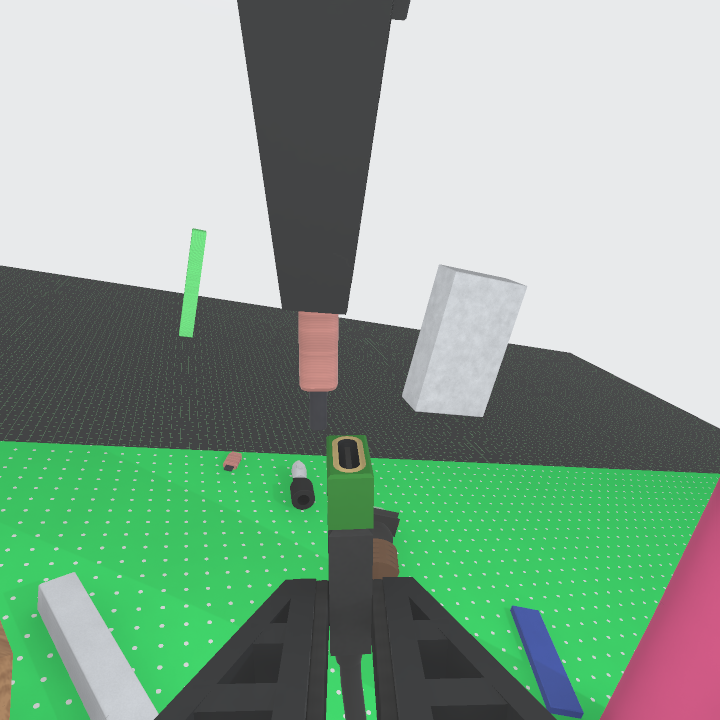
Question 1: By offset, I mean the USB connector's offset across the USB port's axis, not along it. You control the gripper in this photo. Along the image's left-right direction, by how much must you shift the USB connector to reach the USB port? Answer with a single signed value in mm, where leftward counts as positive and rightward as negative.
-4.3 mm

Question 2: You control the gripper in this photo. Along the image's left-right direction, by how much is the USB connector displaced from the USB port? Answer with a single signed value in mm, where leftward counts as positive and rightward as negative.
+4.3 mm

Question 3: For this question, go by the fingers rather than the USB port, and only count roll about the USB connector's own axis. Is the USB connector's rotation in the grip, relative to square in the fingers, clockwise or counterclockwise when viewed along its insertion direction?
Counterclockwise

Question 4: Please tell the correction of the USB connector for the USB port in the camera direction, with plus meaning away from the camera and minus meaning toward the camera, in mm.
-6.6 mm

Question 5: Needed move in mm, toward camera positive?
6.6 mm

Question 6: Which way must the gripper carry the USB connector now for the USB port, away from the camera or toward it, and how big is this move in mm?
Toward the camera, 6.6 mm.
